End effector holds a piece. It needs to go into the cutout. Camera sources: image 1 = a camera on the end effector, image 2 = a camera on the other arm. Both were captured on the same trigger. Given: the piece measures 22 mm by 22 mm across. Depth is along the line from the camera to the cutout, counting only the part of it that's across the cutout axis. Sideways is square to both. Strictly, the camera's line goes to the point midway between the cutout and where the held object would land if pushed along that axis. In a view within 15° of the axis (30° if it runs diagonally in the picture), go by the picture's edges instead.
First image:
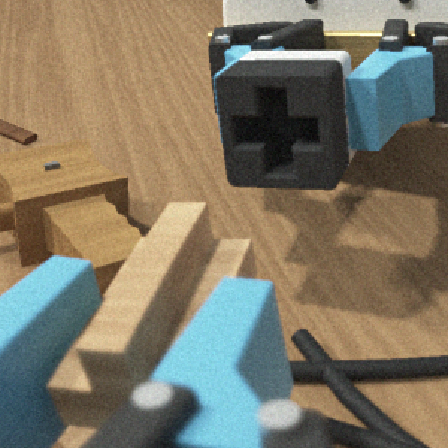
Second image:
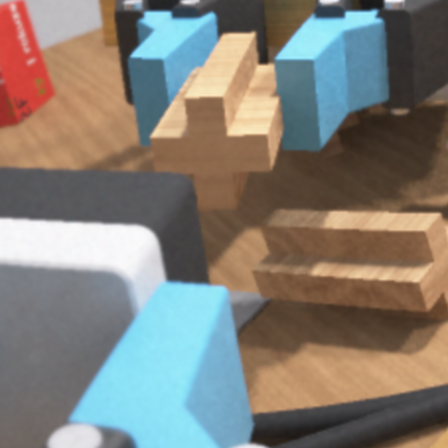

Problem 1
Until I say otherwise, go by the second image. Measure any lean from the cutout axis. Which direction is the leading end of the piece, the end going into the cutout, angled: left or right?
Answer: right
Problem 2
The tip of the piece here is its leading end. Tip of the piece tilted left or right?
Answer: Right
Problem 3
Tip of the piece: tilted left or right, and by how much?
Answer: Right by 4.1°
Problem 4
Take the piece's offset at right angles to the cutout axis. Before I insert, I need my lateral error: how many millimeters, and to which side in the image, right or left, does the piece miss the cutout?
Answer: 3.1 mm, right
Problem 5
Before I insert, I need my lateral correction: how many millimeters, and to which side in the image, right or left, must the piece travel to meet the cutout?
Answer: 3.1 mm, left
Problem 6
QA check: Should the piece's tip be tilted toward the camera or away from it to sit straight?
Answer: The tip should be tilted 5.1° away from the camera.
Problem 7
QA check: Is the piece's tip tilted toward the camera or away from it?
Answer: The tip is tilted 5.1° toward the camera.
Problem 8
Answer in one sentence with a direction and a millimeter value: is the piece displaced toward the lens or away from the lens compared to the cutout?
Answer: It is displaced 4.4 mm away from the lens.
